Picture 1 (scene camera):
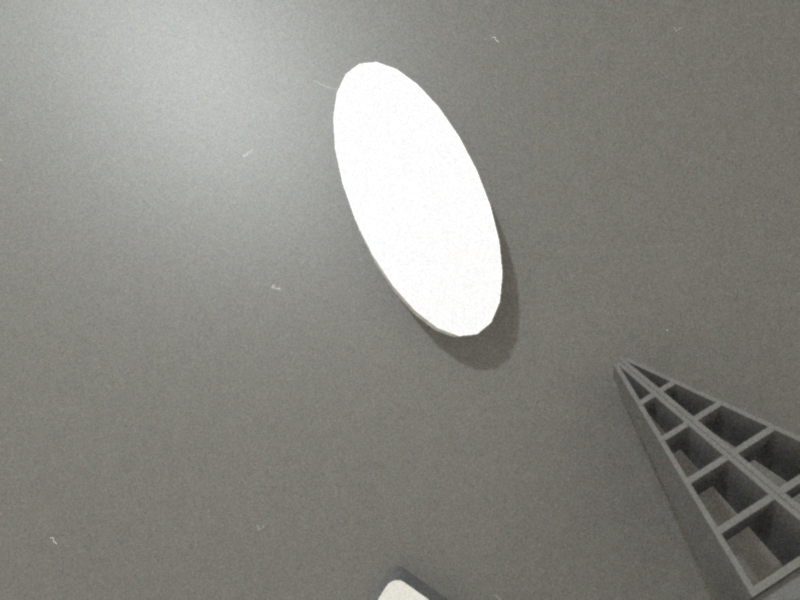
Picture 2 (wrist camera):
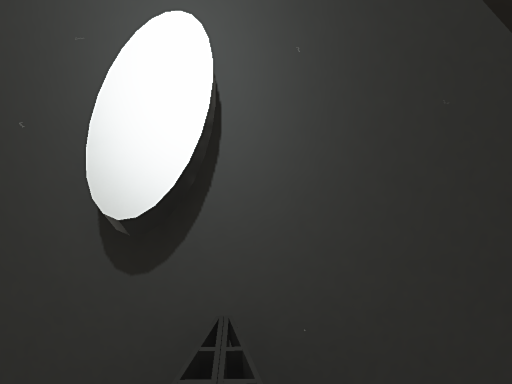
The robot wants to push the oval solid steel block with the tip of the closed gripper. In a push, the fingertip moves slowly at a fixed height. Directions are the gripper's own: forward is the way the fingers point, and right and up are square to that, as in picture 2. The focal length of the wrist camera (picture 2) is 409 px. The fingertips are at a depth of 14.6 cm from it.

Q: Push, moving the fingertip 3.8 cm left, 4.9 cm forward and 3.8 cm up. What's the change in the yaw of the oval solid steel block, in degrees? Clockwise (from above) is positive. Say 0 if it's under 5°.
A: 10

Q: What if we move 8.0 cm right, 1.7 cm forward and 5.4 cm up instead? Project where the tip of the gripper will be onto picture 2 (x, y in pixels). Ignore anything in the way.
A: (457, 164)

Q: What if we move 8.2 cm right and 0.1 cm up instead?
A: (453, 321)
